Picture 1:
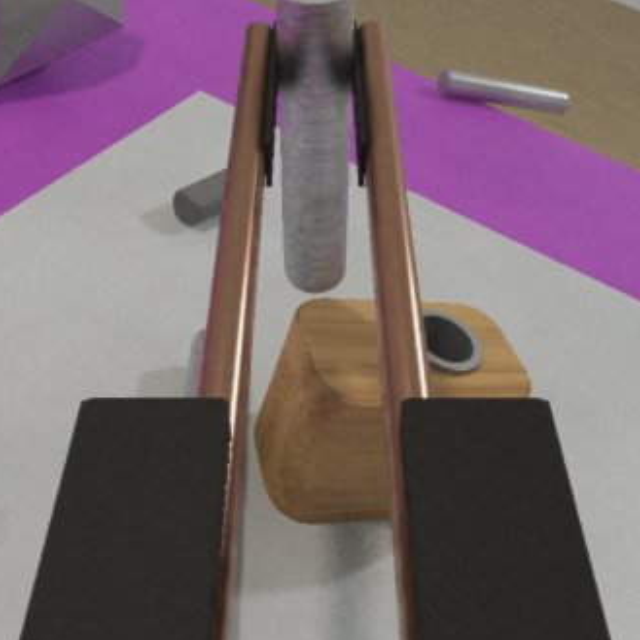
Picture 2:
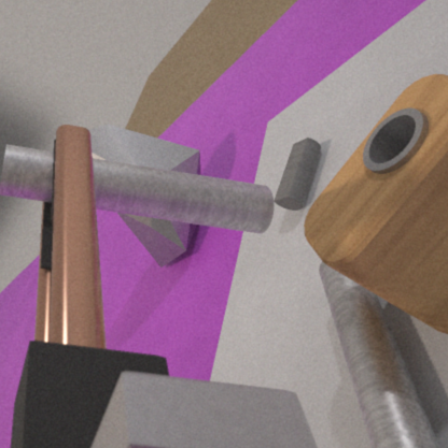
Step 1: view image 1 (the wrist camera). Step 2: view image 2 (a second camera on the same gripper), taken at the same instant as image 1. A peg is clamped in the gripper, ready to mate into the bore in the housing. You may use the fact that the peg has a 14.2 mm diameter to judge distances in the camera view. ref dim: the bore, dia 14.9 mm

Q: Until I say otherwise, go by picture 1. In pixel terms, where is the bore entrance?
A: (444, 338)
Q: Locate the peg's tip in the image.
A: (315, 267)
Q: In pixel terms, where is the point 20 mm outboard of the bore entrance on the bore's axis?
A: (472, 272)
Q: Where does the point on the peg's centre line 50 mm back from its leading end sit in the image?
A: (315, 98)
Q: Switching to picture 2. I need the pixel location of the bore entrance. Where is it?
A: (391, 139)
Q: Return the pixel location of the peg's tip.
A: (261, 209)
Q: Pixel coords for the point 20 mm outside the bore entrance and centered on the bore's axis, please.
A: (328, 100)
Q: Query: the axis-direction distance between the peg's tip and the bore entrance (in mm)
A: 12.9 mm
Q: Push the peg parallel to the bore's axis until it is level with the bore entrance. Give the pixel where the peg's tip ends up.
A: (298, 231)
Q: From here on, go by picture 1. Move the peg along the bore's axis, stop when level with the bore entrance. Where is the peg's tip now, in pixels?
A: (299, 311)
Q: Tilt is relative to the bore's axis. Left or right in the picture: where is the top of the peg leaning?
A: Left
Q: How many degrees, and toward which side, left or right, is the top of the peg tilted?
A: 11.0 degrees, left
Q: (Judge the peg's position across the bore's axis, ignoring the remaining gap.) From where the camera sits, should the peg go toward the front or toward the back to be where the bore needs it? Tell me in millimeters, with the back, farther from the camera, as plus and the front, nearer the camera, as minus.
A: +14.6 mm
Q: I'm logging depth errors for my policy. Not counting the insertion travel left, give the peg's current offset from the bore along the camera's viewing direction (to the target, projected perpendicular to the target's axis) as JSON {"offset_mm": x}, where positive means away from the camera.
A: {"offset_mm": -14.6}
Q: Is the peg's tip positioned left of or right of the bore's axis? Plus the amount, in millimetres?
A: left, 33.5 mm
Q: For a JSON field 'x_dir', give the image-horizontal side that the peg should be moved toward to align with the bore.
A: right
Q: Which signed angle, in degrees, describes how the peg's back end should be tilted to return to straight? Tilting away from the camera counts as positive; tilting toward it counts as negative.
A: +18.5°
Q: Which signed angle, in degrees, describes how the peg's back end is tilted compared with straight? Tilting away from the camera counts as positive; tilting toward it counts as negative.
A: -18.5°
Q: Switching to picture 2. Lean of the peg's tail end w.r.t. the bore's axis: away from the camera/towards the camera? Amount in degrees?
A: towards, 6.8 deg
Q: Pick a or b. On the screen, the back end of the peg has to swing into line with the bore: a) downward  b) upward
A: b
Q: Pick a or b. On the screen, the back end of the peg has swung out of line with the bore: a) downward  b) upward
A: a
